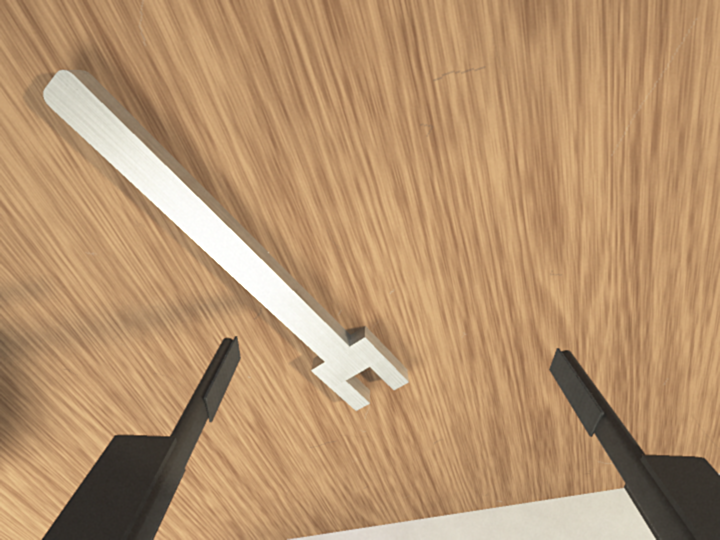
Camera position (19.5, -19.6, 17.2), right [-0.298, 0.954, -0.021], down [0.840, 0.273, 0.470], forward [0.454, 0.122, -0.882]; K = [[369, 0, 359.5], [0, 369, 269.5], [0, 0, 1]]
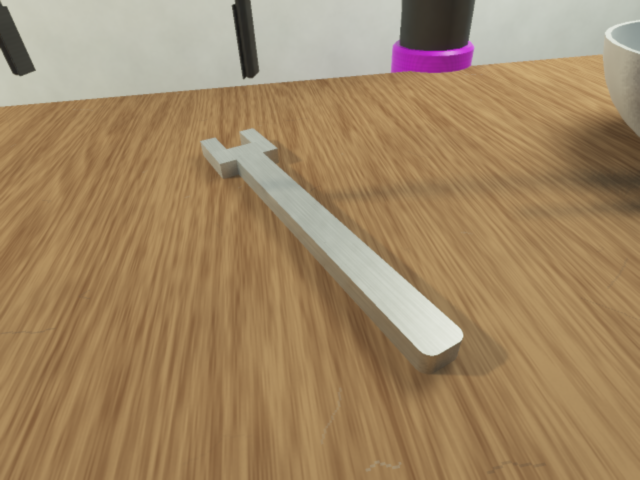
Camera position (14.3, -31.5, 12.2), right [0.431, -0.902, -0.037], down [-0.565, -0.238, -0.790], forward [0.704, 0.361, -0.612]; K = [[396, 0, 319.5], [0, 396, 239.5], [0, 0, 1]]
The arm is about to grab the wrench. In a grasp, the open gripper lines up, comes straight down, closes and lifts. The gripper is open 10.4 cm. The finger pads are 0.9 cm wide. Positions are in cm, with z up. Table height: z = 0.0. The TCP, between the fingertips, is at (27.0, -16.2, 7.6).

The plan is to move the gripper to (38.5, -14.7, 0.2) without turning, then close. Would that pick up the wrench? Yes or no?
No

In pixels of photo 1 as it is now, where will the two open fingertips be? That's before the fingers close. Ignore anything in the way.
(270, 409) and (429, 415)

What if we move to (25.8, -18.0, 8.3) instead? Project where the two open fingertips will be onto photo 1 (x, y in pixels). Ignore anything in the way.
(177, 315) and (528, 328)

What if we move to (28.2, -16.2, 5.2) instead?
(253, 329) and (510, 339)
